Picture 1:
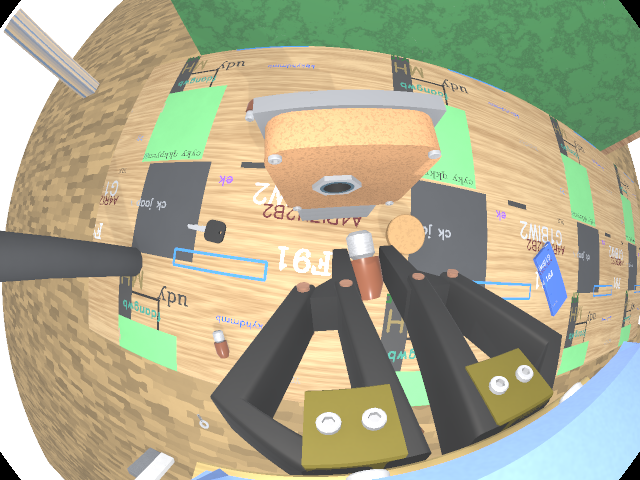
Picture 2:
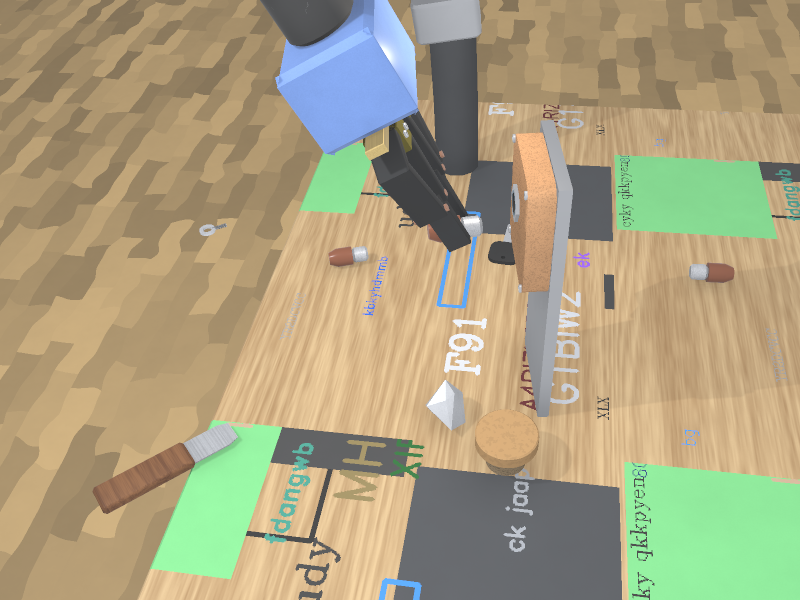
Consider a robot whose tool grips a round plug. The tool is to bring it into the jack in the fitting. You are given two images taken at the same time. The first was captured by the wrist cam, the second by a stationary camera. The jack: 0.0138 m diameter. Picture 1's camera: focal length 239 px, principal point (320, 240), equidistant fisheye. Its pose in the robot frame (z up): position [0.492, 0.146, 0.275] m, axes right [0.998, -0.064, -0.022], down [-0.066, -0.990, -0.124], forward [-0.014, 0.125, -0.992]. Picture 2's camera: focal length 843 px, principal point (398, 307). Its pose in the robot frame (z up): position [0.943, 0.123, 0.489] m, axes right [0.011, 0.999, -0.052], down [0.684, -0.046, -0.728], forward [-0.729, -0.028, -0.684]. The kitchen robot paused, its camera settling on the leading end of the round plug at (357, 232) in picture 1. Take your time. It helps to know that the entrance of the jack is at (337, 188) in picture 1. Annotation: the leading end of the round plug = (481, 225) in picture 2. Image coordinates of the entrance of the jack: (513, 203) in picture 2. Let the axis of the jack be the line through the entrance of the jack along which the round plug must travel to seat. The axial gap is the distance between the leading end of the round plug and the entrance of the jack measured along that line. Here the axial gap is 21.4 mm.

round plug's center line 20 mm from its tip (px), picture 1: (365, 270)
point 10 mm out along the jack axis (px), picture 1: (338, 207)
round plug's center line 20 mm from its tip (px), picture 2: (450, 228)
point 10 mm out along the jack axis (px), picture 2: (498, 203)
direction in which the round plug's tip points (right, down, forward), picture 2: [0.99, -0.11, 0.06]
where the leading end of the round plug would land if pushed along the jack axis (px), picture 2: (514, 224)
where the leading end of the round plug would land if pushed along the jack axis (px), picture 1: (354, 193)
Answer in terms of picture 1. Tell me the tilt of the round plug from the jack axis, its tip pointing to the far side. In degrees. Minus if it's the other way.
0
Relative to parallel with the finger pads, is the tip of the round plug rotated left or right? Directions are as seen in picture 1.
left
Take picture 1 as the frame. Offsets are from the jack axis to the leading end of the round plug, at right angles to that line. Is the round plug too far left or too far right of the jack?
right
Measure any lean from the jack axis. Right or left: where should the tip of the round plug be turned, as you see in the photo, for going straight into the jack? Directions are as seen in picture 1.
right
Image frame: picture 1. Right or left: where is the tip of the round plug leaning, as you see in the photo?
left
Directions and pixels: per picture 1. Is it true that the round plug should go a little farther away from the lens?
No
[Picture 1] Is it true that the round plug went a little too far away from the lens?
Yes
